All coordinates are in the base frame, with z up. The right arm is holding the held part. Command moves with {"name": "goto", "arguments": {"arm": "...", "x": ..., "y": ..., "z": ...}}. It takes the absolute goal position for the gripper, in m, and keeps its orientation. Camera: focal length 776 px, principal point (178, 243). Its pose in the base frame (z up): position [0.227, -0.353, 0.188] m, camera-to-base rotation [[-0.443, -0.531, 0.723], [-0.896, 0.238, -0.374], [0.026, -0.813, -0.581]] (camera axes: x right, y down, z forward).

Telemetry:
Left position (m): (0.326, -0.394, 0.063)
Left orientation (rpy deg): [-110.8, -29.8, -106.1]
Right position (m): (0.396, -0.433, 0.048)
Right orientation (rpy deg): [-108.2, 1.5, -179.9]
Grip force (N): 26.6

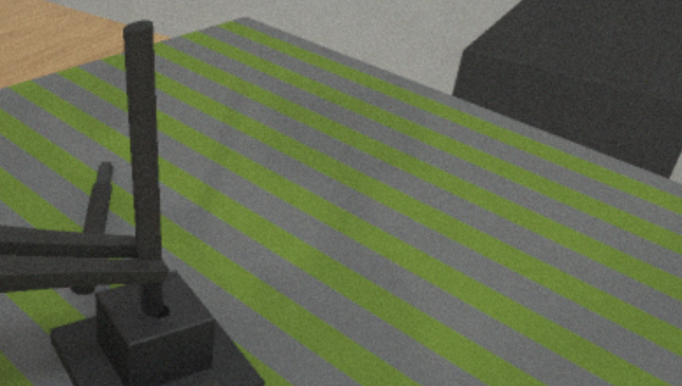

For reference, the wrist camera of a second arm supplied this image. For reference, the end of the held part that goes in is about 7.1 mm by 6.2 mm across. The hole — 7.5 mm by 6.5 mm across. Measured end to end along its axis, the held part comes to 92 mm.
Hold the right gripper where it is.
{"name": "goto", "arguments": {"arm": "right", "x": 0.396, "y": -0.433, "z": 0.048}}
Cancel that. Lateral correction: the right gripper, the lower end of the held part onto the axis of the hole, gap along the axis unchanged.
{"name": "goto", "arguments": {"arm": "right", "x": 0.395, "y": -0.435, "z": 0.048}}
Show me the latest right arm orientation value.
[-108.2, 1.5, -179.9]
